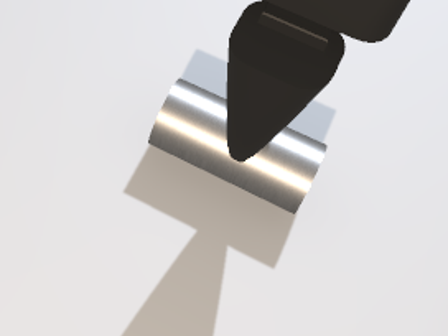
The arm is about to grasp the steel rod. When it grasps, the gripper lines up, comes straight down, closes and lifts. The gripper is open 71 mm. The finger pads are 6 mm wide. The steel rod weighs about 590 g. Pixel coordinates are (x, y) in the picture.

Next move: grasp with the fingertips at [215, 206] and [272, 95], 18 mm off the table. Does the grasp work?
Yes
